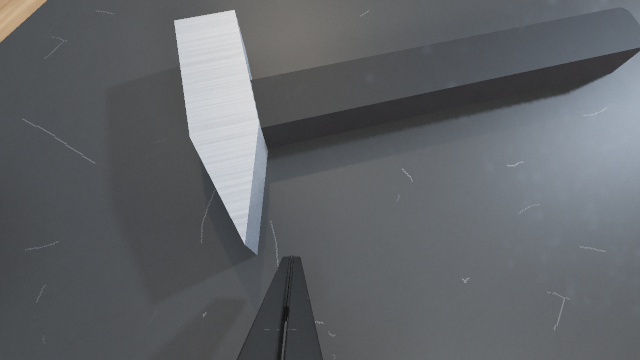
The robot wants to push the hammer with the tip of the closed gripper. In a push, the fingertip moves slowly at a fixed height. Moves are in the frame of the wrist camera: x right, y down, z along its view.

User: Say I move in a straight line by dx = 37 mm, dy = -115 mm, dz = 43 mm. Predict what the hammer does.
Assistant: It slides, and turns counterclockwise by about 30° (seen from above).
